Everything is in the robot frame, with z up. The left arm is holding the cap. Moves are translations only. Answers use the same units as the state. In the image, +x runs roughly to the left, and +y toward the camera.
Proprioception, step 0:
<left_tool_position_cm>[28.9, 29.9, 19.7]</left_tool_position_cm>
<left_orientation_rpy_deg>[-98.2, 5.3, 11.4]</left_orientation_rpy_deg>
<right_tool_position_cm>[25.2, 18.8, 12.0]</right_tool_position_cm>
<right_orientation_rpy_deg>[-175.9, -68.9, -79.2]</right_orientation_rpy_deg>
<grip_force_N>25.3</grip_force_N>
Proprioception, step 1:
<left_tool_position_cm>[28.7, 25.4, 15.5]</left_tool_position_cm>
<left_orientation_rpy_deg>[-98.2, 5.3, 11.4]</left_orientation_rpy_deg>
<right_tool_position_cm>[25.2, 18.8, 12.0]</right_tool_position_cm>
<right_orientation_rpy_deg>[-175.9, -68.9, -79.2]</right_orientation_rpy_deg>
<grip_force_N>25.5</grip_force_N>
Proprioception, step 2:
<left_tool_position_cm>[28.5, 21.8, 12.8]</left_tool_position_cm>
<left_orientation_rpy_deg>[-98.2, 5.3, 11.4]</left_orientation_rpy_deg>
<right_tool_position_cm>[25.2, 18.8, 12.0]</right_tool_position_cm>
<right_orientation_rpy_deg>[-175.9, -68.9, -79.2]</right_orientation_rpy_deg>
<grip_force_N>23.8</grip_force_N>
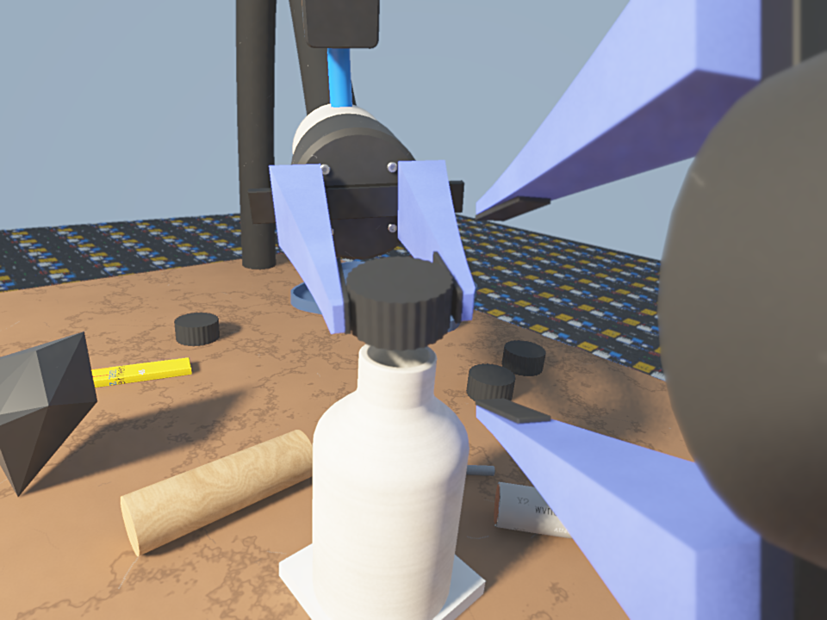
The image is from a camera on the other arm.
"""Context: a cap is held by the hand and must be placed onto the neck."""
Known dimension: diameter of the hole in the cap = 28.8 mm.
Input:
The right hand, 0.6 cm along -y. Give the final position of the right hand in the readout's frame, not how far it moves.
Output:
[25.2, 18.2, 12.0]
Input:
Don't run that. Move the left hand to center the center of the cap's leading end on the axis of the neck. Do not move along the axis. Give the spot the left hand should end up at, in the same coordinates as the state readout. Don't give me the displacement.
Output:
[28.5, 21.8, 12.8]
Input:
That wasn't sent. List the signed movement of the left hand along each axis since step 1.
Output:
[-0.2, -3.6, -2.7]
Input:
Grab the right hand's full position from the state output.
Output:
[25.2, 18.8, 12.0]
